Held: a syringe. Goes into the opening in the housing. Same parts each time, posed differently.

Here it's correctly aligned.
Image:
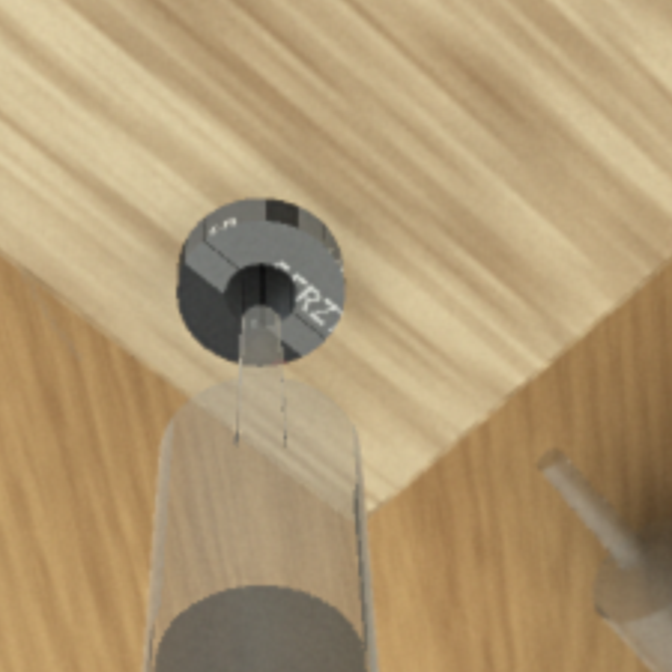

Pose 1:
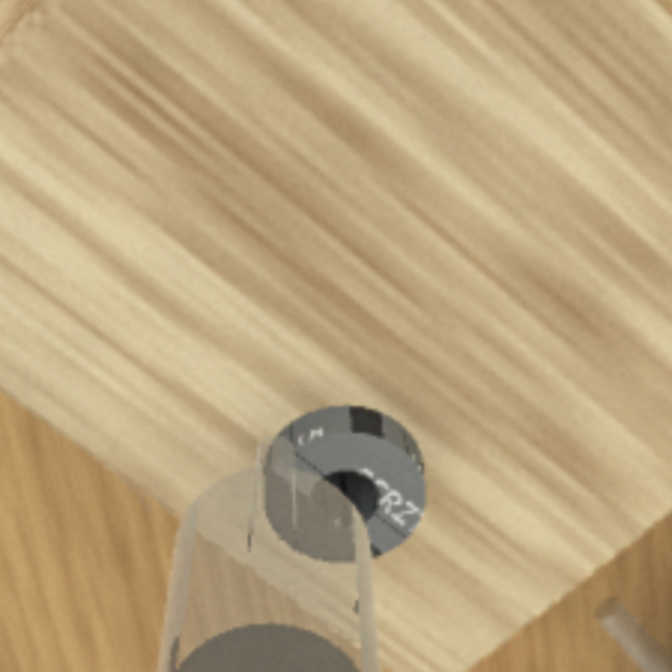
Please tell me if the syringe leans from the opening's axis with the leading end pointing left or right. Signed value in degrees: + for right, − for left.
1
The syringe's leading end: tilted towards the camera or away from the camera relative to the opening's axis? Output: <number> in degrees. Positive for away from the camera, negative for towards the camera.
12
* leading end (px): (275, 452)

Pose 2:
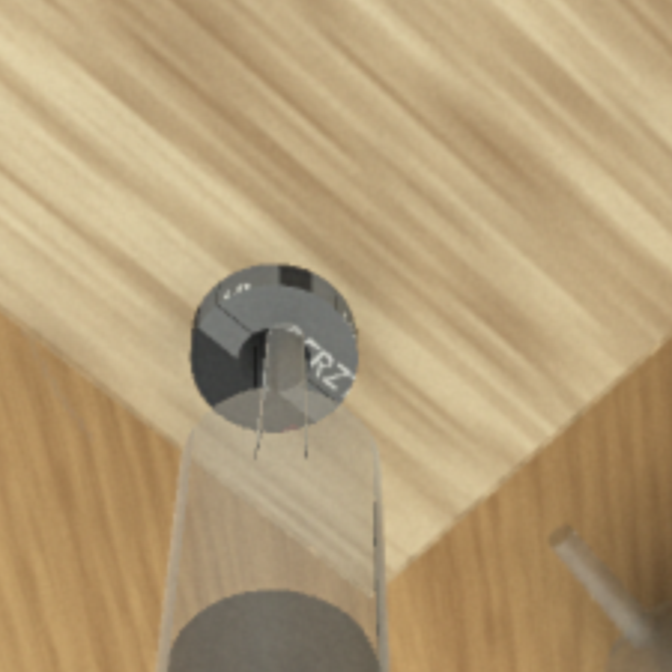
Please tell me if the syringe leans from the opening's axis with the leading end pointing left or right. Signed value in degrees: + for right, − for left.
2
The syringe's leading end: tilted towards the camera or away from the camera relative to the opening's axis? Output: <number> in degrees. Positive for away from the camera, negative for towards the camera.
-2
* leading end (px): (286, 338)
